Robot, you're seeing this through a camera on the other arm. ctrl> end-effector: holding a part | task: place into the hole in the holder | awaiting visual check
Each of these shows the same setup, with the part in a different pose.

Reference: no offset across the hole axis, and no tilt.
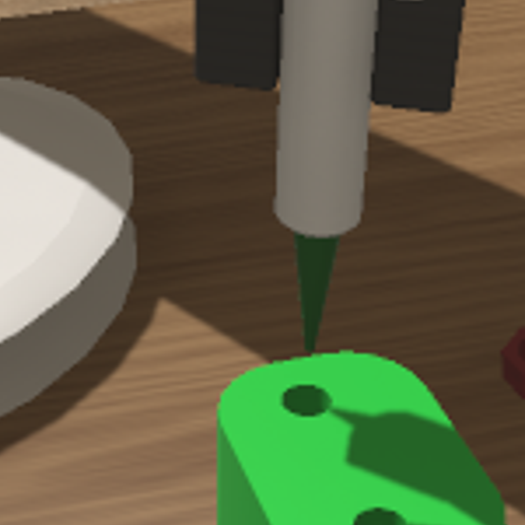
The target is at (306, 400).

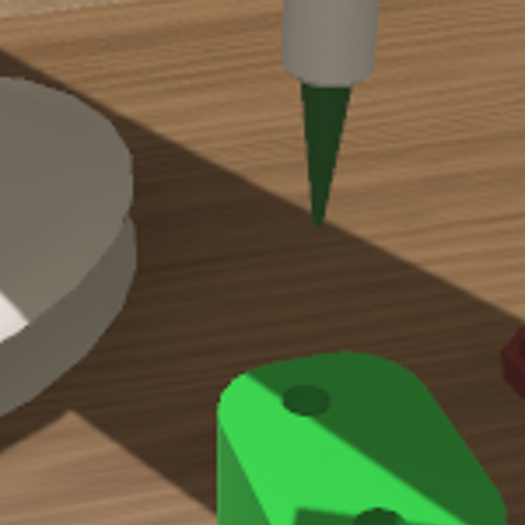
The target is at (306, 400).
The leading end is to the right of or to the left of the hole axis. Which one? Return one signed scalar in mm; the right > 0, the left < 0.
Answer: 0.0
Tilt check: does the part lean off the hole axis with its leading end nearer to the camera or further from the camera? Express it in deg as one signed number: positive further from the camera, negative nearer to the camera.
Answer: 0
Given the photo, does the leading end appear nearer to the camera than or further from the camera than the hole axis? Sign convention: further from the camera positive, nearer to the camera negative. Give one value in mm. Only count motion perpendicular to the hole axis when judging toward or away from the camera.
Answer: 0.2
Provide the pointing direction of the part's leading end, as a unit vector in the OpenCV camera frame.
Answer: [-0.12, 0.77, 0.63]

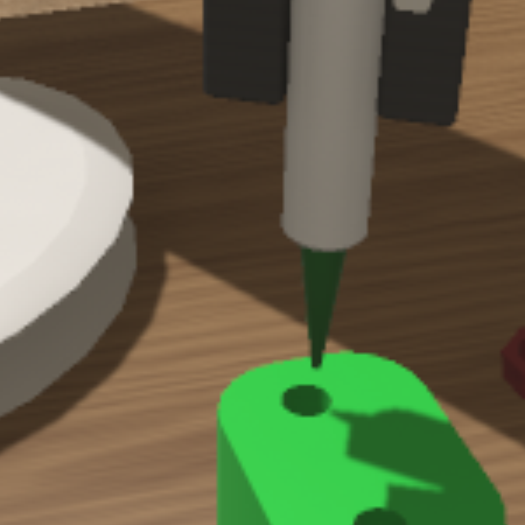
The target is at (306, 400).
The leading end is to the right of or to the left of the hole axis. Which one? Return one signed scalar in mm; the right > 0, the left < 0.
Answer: 1.0
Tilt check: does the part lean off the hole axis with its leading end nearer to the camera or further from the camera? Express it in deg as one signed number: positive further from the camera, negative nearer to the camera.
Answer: -3
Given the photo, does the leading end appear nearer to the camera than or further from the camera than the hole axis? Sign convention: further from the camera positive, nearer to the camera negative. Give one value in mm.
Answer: -1.0
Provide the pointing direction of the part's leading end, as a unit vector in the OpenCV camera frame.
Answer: [-0.11, 0.79, 0.60]

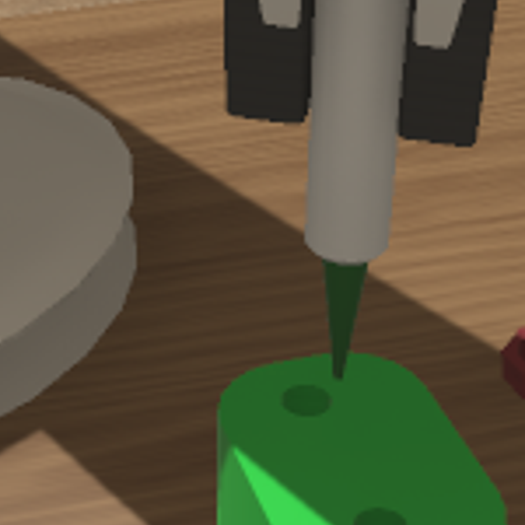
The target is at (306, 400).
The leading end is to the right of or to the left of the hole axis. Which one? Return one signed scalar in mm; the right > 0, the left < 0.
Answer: 4.2
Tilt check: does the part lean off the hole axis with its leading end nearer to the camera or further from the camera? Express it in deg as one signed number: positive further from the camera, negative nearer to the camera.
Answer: -2
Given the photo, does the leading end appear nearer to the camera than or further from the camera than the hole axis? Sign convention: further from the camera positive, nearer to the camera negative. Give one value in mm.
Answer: -0.4
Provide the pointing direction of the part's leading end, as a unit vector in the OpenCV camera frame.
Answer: [-0.10, 0.79, 0.60]

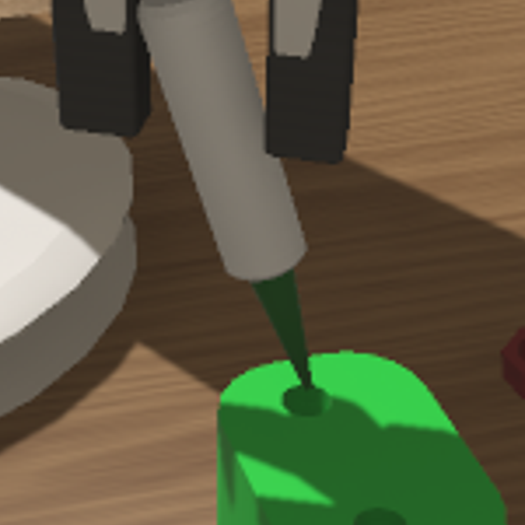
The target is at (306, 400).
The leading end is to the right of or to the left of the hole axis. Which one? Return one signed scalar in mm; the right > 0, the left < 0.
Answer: 0.2
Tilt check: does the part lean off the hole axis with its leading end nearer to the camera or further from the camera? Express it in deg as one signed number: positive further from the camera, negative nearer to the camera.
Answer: -2
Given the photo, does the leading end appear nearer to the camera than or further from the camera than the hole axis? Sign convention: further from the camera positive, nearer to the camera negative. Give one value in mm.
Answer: 0.0
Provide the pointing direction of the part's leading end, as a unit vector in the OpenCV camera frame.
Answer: [0.19, 0.77, 0.61]

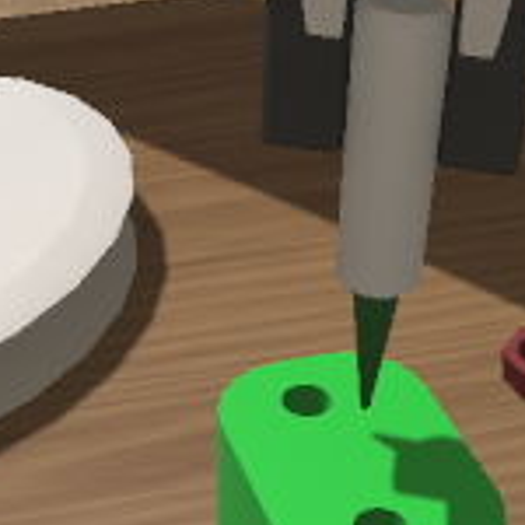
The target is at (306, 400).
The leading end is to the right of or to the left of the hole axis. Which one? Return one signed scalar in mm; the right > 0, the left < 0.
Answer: 8.2
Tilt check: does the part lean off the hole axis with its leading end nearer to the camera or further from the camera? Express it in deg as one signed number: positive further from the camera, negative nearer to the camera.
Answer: 0
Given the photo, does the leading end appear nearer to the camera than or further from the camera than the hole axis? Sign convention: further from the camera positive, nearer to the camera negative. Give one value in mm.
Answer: -5.7
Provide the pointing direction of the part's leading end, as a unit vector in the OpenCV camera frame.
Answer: [-0.12, 0.77, 0.63]

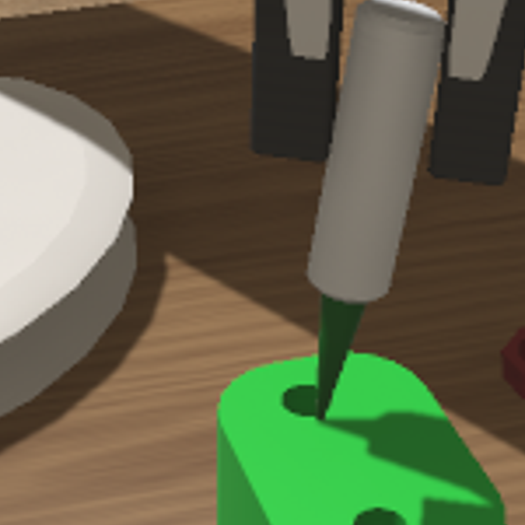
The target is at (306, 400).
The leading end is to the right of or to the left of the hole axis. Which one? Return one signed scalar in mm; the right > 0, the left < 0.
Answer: 2.0
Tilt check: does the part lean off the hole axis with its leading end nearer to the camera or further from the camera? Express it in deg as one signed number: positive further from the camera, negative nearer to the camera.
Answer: -6
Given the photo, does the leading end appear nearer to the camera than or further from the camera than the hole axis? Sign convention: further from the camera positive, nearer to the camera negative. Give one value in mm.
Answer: -4.2
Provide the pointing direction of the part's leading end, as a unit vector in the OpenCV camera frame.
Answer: [-0.22, 0.82, 0.53]

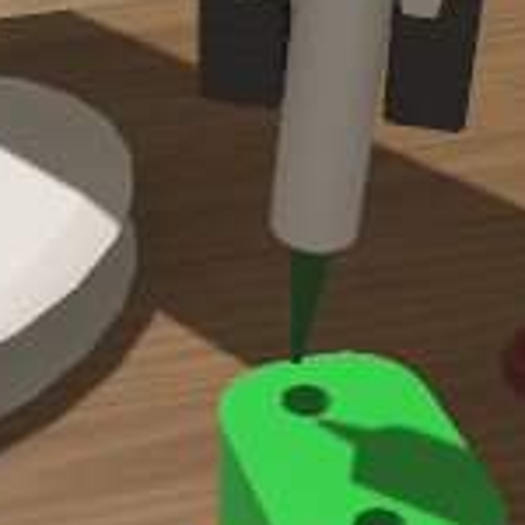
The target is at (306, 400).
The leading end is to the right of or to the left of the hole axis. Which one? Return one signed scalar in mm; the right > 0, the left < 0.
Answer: -1.8
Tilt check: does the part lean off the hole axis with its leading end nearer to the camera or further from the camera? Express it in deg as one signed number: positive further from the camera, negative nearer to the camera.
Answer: 2
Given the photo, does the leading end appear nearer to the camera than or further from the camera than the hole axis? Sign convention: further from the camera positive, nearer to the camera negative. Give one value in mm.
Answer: -2.6
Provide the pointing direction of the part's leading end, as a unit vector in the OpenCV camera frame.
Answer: [-0.18, 0.74, 0.64]
